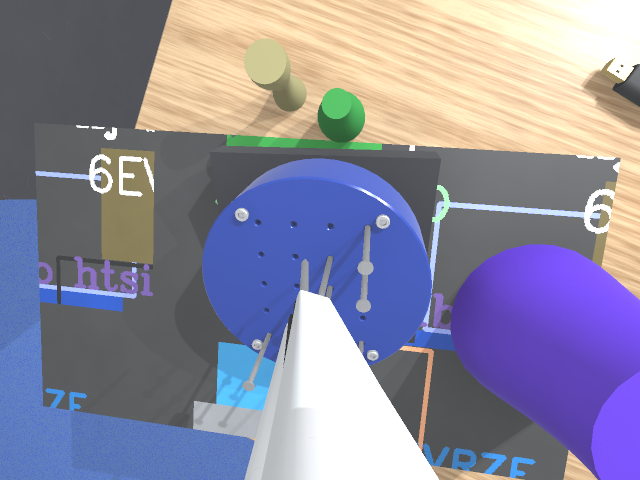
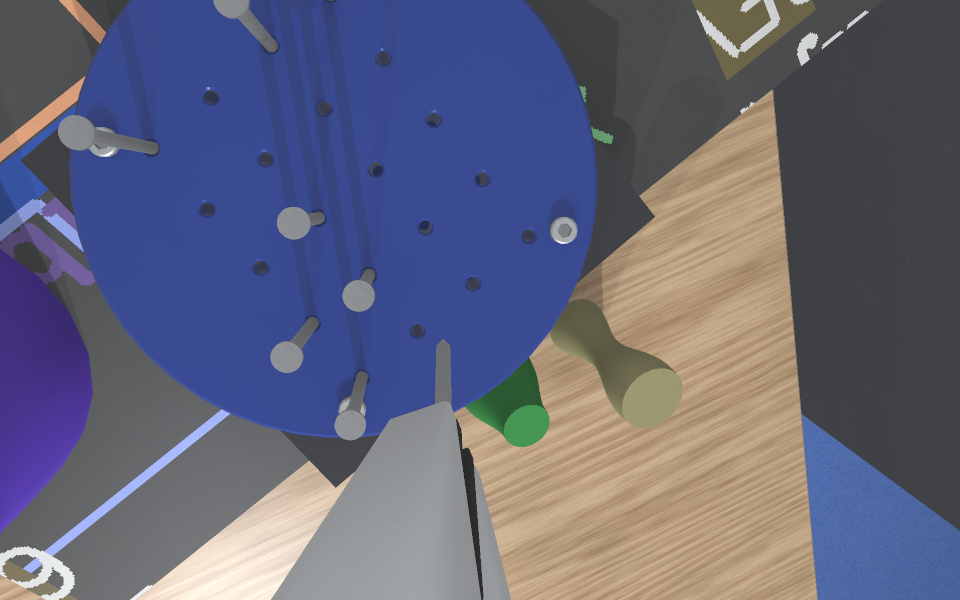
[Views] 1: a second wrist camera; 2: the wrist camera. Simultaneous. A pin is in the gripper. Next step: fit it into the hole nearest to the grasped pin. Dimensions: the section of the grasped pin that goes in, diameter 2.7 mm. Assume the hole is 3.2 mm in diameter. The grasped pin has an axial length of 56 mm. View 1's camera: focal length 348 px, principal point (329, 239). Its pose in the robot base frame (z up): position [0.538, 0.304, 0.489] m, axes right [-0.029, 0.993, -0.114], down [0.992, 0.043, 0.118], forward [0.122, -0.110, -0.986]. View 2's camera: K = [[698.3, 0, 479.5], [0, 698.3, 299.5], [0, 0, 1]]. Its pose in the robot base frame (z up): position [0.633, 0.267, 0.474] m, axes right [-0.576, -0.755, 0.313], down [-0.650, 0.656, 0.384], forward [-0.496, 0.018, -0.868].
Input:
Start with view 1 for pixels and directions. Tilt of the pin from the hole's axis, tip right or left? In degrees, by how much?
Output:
left, 7°
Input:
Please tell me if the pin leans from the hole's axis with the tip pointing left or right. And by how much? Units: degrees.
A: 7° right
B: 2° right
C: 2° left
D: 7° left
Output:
D
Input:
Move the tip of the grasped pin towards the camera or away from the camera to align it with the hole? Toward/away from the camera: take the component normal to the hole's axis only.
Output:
towards
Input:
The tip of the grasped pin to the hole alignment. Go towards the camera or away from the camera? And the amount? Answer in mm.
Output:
towards, 2.0 mm
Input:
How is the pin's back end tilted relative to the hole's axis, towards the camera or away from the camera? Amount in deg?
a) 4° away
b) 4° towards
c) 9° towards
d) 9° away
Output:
c
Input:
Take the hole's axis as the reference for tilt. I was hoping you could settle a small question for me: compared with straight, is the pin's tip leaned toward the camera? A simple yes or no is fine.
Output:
No
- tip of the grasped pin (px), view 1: (305, 259)
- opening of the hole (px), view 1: (330, 226)
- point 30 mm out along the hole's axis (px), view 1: (321, 257)
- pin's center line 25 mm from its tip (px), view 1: (304, 288)
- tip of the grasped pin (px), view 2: (443, 339)
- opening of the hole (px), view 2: (417, 330)
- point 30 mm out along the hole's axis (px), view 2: (420, 358)
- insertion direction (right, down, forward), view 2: [-0.10, -0.14, 0.98]
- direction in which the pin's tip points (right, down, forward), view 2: [-0.05, -0.34, 0.94]
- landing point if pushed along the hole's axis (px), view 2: (436, 313)
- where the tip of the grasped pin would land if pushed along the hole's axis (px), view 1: (317, 226)
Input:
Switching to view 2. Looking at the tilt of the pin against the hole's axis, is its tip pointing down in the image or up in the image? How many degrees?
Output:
up, 12°
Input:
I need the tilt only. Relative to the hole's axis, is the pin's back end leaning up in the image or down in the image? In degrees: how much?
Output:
down, 12°
